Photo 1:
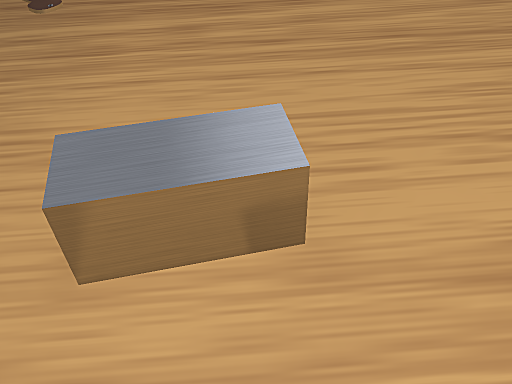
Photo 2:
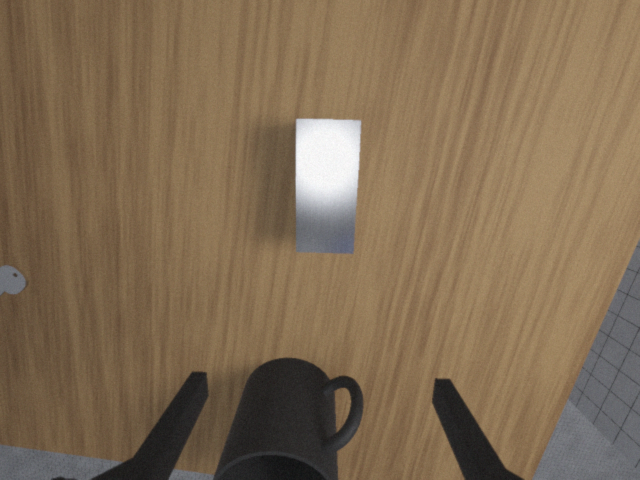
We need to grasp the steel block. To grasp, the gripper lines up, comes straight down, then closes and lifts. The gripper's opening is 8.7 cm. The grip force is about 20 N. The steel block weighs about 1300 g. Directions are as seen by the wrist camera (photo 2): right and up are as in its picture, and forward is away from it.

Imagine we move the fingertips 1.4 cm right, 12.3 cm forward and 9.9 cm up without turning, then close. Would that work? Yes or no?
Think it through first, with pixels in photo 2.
Open fingertips: [281, 183] and [394, 186]
Their height above the table: 1.5 cm
Way in: clear.
The fingers overlap it by 2.6 cm from their tips.
Width at the pads: 4.1 cm
Once gripped, the pads press on it head-on.
Weight: about 1300 g
Center of mass: [326, 186], 0.1 cm horizontally from the middle of where it's gripped
The pads can hold that.
Answer: Yes

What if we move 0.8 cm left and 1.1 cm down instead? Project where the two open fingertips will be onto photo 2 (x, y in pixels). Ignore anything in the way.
[188, 413] and [413, 419]

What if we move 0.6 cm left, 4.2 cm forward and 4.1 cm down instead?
[223, 426] and [392, 431]

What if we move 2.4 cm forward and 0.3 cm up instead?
[226, 355] and [414, 360]

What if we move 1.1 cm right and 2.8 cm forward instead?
[252, 357] and [436, 362]
